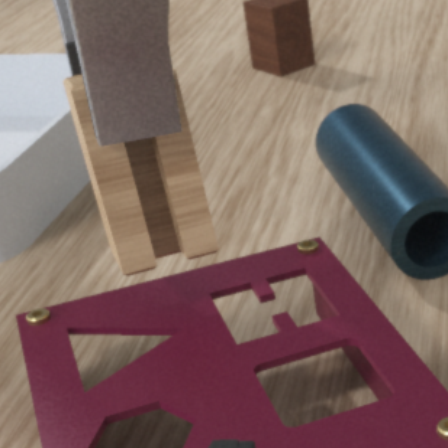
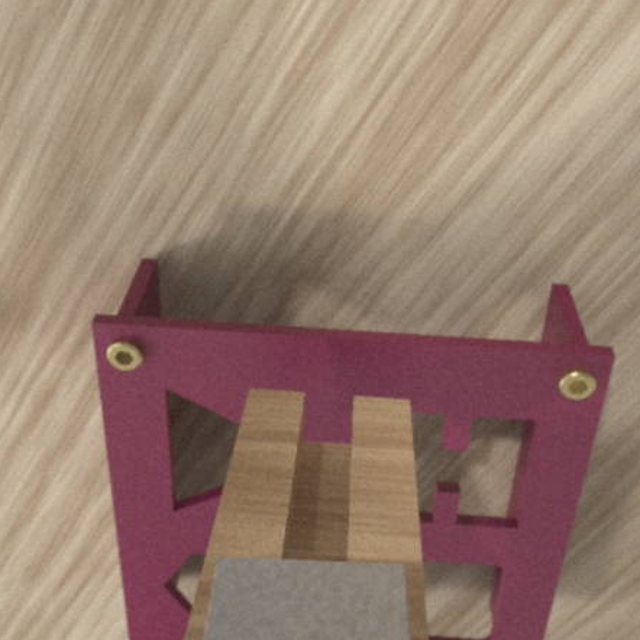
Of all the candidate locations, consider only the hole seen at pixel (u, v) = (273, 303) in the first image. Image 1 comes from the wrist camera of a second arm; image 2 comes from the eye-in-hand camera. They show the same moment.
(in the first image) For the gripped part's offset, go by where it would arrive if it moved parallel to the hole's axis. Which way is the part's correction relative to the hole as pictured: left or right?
Right
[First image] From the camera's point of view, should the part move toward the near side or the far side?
Toward the near side.
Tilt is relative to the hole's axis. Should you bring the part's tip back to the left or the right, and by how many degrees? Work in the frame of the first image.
The left, 2.5°
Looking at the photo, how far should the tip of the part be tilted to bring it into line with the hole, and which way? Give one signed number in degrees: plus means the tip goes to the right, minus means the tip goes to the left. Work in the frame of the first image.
-2.5°
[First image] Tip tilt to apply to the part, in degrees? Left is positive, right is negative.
+2.5°
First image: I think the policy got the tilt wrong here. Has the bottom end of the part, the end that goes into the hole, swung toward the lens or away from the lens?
toward
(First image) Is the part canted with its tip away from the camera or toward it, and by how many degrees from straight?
Tip toward the camera, 11.2°
